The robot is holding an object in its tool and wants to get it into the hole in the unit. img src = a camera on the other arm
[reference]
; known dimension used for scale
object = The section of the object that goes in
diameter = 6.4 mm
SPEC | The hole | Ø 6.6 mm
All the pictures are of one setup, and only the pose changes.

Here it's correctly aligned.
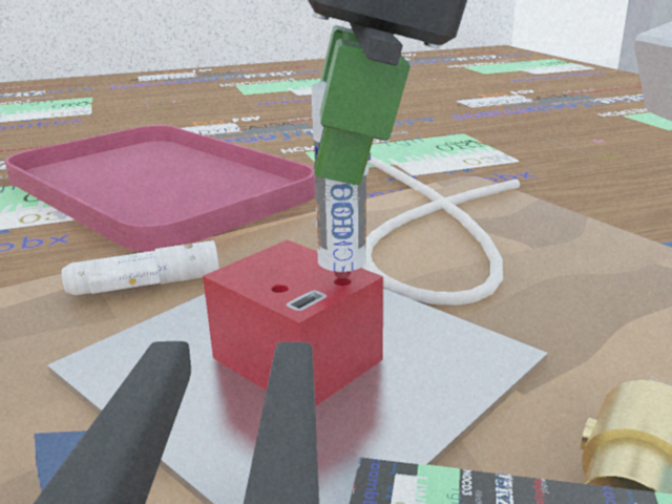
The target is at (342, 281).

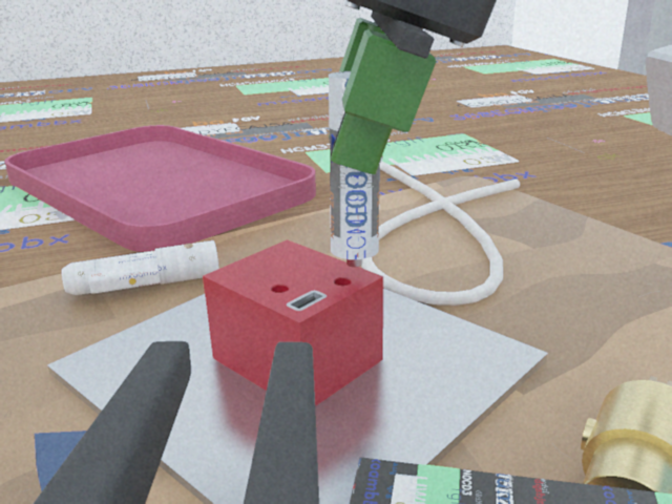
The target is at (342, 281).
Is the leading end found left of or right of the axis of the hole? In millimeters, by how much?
Right, 4.6 mm
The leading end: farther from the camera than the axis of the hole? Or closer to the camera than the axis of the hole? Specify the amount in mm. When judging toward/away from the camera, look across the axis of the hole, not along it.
Farther, 4.6 mm
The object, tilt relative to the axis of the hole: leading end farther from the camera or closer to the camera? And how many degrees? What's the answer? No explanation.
Closer, 1.8 degrees

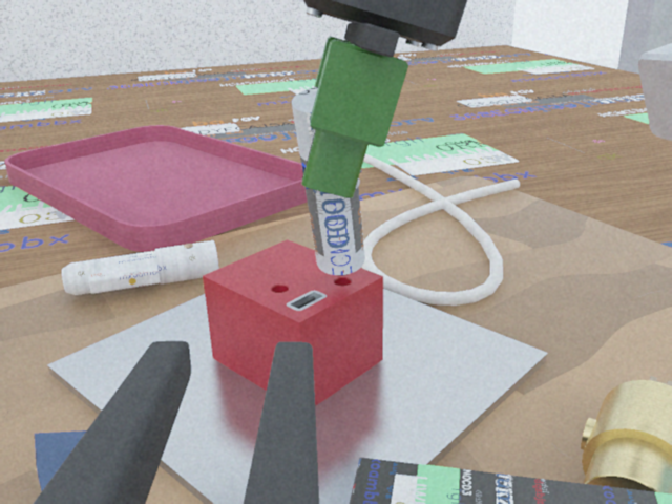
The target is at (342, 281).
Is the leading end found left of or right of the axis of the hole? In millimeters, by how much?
0.0 mm
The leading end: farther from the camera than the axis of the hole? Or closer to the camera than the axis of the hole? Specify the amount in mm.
Farther, 0.1 mm
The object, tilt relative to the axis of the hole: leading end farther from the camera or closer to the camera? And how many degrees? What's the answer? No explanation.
Farther, 14.2 degrees

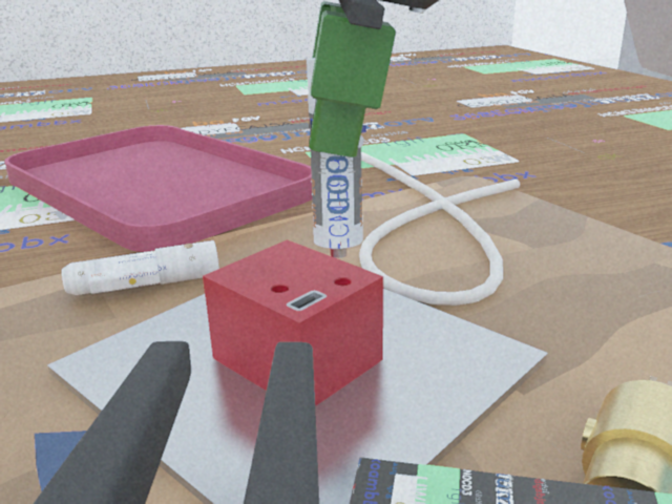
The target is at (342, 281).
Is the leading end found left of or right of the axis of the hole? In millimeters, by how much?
Left, 1.3 mm
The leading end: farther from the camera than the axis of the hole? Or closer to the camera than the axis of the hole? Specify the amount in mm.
Farther, 0.2 mm
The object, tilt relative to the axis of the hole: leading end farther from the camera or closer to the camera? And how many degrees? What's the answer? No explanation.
Closer, 5.7 degrees

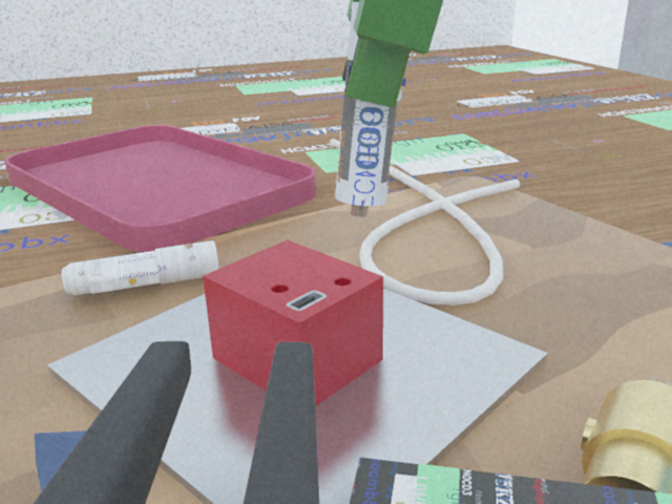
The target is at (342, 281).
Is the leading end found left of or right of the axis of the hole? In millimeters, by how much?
Right, 6.4 mm
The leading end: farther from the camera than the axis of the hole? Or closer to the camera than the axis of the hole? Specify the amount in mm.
Closer, 2.7 mm
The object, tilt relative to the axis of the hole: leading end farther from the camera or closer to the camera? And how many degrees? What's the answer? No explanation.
Closer, 5.7 degrees

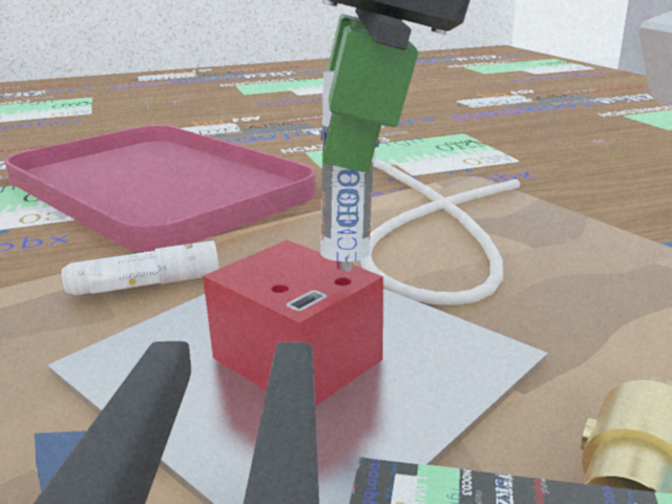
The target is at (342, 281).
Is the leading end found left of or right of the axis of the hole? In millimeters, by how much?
Right, 0.9 mm
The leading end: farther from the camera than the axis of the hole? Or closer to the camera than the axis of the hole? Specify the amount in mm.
Closer, 1.9 mm
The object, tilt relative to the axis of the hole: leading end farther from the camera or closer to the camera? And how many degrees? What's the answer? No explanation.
Closer, 6.4 degrees
